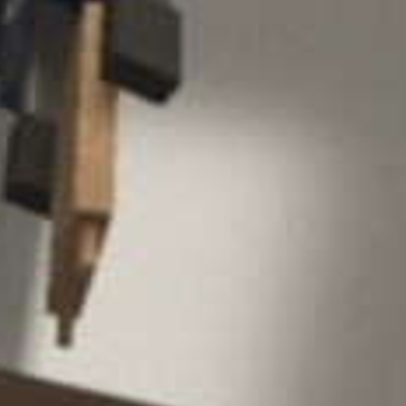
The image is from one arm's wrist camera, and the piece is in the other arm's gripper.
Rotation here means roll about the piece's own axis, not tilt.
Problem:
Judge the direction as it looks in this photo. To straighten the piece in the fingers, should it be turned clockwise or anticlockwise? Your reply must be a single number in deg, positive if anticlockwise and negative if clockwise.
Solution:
-20
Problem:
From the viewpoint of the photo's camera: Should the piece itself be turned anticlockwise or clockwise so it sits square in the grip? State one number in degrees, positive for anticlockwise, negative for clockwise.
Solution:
-20
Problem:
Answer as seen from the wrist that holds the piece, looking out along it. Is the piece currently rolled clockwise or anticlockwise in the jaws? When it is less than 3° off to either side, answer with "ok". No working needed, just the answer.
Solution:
Clockwise
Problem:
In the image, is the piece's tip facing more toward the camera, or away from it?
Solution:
Toward
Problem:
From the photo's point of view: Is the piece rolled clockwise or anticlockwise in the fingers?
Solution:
Anticlockwise
